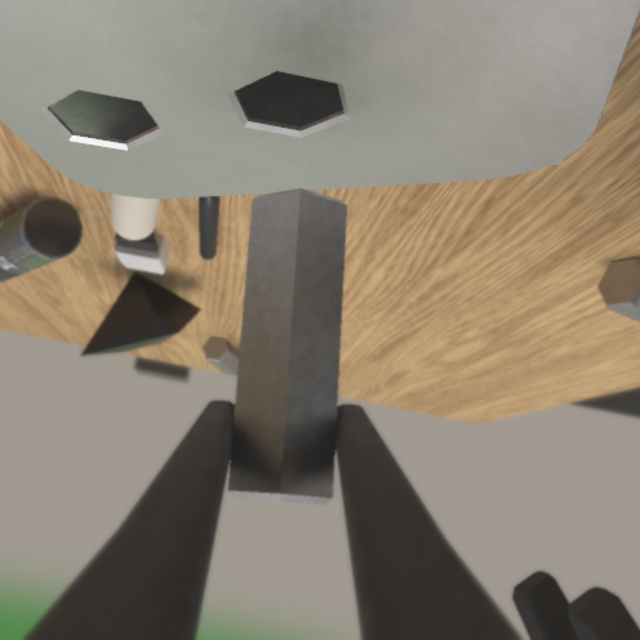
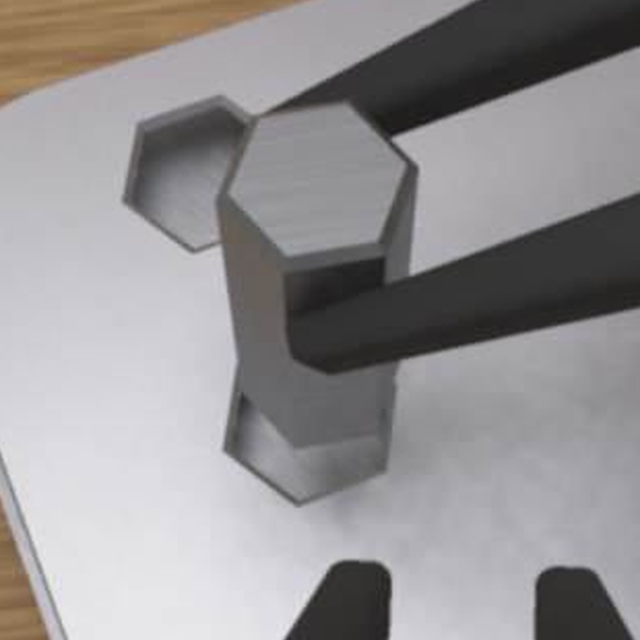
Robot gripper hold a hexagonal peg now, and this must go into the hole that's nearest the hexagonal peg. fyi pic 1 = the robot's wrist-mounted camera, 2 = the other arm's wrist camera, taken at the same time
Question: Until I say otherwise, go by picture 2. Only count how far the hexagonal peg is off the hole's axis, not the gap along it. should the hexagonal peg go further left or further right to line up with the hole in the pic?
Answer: further left
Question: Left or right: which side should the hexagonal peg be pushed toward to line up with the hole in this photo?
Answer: left
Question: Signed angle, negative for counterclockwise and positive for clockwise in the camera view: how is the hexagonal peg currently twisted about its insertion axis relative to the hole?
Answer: 11.5°
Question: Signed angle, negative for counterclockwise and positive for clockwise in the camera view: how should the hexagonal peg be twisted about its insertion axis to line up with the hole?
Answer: -11.5°
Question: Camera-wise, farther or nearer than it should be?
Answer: Nearer
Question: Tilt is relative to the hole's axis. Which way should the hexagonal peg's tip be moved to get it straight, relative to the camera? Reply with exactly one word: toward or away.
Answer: away
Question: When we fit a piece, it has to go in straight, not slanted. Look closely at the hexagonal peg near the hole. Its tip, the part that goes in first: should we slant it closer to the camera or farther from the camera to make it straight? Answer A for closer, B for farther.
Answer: B
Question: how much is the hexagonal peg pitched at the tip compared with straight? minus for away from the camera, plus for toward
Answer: +2.1°
